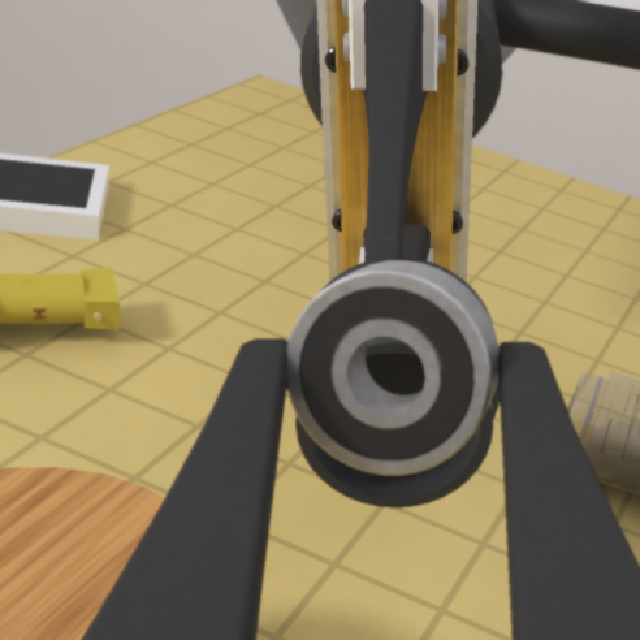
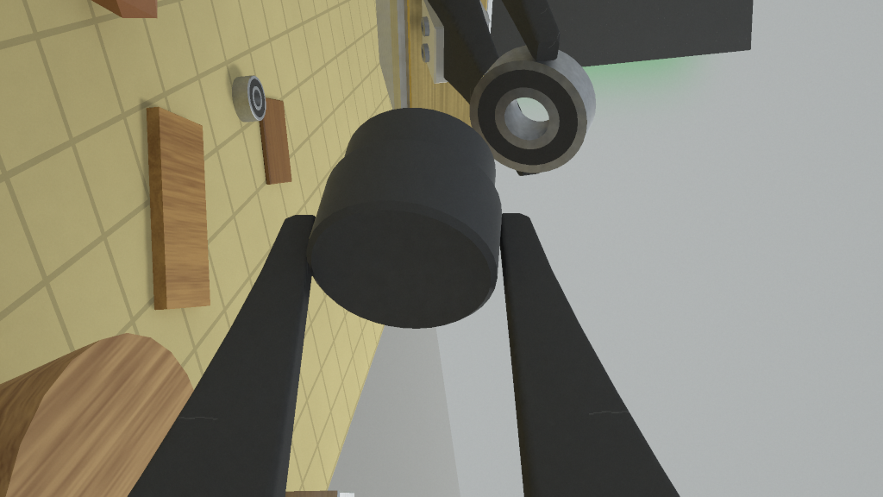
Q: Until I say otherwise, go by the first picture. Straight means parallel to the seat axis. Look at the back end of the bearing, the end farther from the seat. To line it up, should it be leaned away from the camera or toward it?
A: Away

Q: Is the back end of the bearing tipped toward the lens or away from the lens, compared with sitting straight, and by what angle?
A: Toward the lens, 15°

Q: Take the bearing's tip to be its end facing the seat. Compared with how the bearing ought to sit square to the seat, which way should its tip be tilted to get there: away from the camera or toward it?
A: Toward it

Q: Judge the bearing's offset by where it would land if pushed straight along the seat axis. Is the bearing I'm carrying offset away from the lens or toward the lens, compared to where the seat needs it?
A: It's offset toward the lens.

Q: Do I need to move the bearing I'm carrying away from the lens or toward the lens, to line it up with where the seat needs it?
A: I need to move it away from the lens.

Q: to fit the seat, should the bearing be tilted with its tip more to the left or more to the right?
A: left

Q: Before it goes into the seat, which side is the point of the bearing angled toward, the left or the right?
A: It's angled toward the right.

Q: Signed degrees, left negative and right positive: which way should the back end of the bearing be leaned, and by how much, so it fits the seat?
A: +11°
